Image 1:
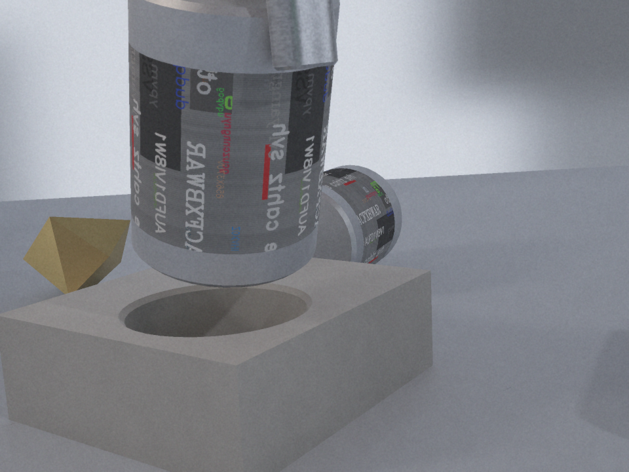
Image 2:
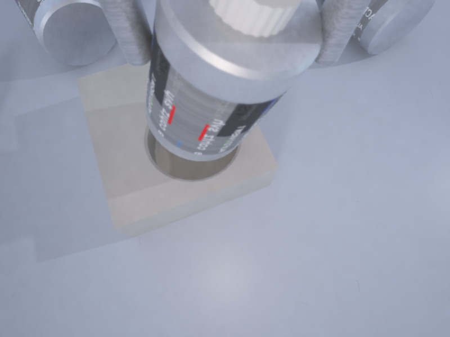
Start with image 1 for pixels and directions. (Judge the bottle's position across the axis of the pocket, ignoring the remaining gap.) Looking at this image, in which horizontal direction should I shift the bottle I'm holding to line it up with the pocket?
To the left.
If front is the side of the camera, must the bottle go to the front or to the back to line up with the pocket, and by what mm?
To the back, 3.1 mm.
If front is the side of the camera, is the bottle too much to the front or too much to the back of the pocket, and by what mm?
Too much to the front, 3.1 mm.
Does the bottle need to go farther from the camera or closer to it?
Farther from the camera, by 3.1 mm.
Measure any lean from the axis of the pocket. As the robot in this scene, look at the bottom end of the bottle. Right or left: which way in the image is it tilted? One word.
left
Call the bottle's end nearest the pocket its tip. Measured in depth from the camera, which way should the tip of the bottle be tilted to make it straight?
Toward the camera
